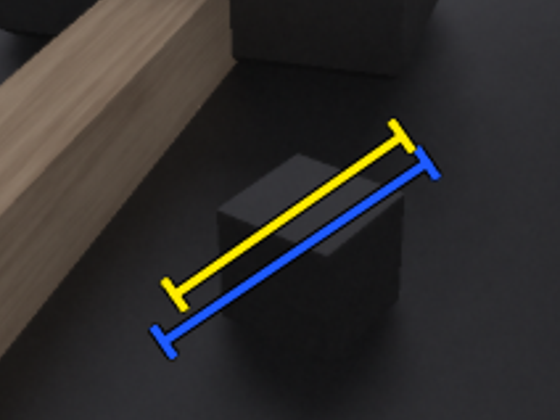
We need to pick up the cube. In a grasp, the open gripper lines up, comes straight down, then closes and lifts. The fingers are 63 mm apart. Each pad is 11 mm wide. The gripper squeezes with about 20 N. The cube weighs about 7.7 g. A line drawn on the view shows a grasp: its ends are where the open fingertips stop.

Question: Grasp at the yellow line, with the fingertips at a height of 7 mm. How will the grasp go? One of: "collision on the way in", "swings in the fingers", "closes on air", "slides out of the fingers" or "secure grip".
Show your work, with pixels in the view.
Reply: Open fingertips: (174, 294) and (401, 136)
Way in: clear.
The fingers overlap it by 13 mm from their tips.
They meet a corner or a slope.
That's too steep for friction to hold.
Answer: slides out of the fingers
